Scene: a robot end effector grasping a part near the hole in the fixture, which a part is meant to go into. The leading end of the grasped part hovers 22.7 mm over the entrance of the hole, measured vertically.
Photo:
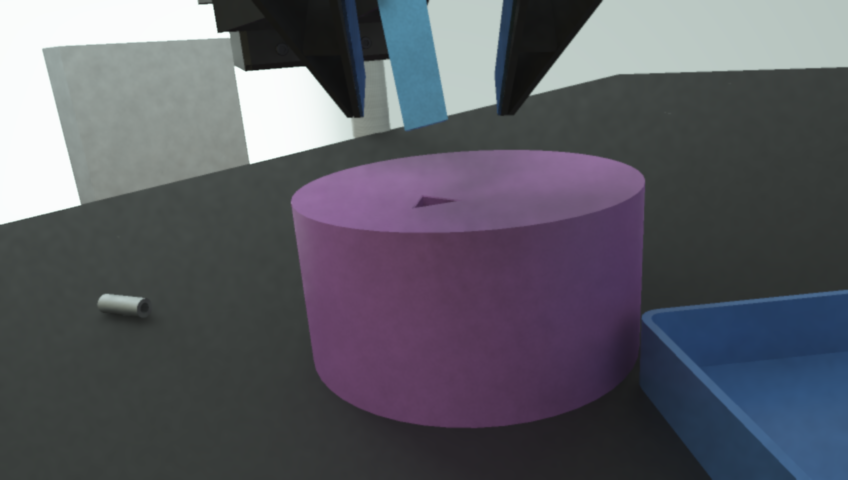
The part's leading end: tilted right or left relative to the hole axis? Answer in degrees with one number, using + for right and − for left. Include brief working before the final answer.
Leading end at (422, 125)
30 mm back along its center line: (399, 13)
If it were straight, that would be at (413, 11)
The difference has a component of 14.0 px left
At about 3.77 px/mm, that's 14.0 / 3.77 = 3.7 mm
Its upper end leans asin(3.7 / 30) = 7° that way, so its leading end points right
So: +7
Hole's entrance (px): (432, 201)
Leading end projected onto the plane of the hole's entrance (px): (428, 203)
